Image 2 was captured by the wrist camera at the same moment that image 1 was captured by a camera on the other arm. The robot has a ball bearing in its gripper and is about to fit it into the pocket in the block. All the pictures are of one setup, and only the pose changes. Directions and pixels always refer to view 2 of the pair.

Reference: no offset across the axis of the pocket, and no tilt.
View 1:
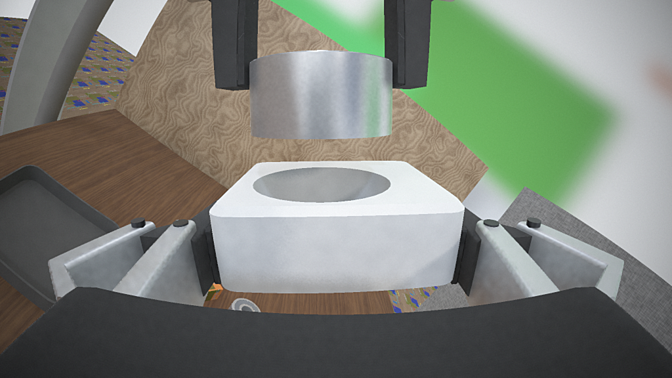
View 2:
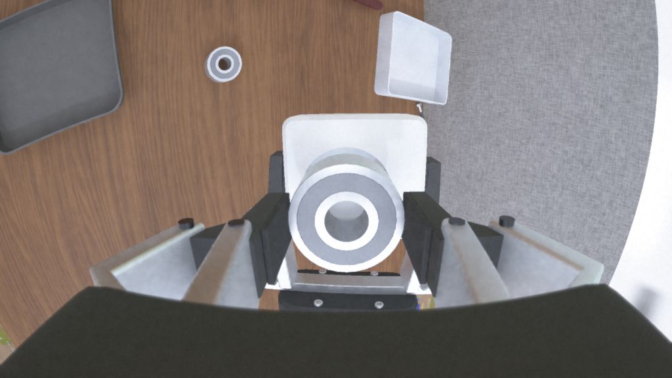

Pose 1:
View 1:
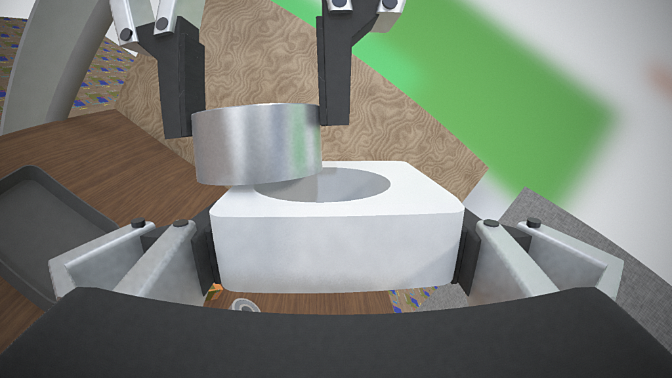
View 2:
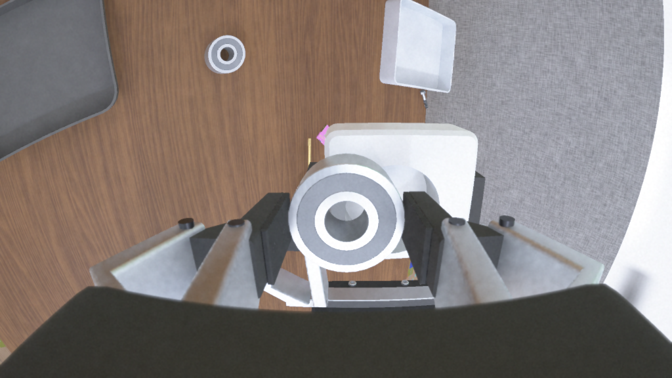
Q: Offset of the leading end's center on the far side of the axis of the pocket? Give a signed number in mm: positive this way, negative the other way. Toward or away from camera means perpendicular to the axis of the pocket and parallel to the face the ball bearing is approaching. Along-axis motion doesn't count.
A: -11.1
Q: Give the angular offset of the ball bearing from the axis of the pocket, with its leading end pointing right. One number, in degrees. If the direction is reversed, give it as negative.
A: 1.0
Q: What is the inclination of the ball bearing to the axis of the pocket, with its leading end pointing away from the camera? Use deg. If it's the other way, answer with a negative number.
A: 4.2
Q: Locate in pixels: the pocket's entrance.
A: x=393, y=212
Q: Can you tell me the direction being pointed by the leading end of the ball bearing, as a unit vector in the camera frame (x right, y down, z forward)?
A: [0.03, -0.28, 0.96]

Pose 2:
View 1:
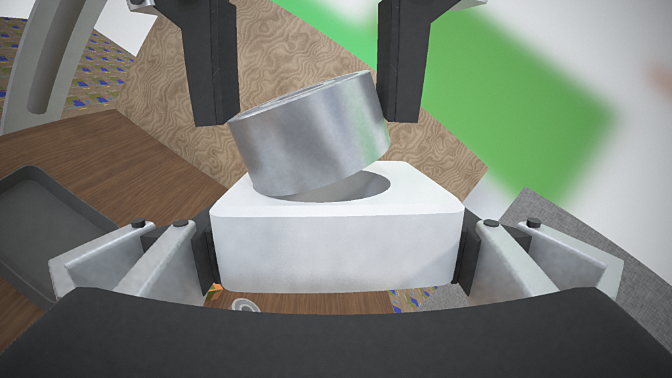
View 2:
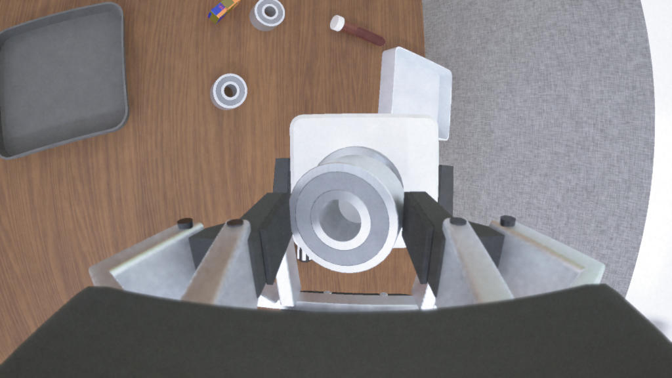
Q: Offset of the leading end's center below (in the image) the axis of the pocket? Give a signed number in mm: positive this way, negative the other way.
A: 3.3
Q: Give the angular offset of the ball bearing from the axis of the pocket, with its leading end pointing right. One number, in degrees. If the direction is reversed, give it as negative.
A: 18.4
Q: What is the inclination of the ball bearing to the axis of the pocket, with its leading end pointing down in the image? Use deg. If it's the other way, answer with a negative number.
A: -6.9
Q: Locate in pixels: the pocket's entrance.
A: x=356, y=194
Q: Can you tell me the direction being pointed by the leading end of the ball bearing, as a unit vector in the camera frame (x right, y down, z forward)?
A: [0.35, -0.23, 0.91]

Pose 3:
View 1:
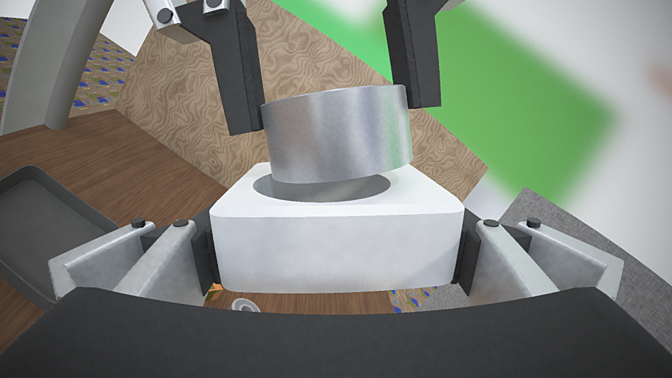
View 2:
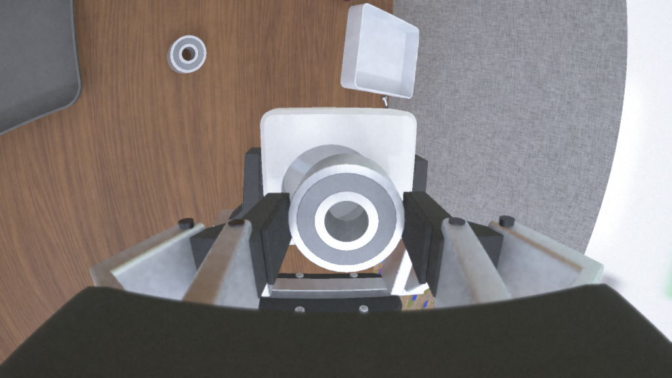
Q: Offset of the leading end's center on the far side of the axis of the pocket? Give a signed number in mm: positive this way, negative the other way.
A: 4.4
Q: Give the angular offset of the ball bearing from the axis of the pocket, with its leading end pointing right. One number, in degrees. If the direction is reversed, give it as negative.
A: 7.1
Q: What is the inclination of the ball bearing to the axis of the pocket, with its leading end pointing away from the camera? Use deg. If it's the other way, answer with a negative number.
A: 3.9
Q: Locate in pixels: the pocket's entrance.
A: x=330, y=193
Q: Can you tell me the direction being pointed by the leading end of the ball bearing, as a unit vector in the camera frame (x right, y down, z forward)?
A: [0.03, -0.28, 0.96]

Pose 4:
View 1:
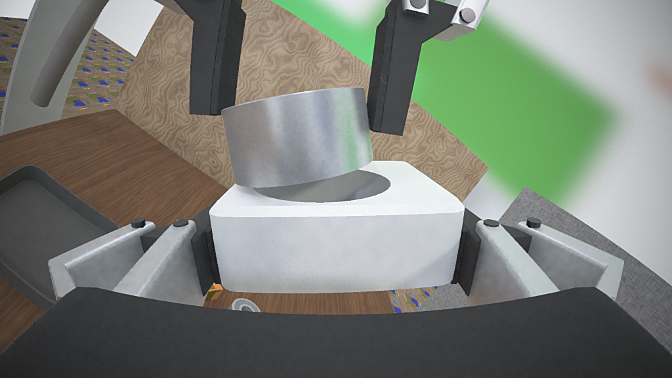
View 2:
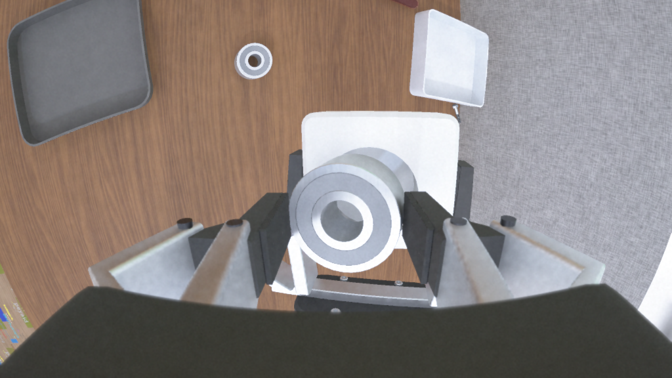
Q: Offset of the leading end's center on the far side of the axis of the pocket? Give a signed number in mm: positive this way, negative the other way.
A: 2.9
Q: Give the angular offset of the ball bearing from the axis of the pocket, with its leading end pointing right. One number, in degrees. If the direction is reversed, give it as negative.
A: 7.9
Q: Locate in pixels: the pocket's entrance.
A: x=369, y=196
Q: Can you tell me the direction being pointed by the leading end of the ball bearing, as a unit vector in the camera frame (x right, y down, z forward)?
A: [0.29, -0.26, 0.92]
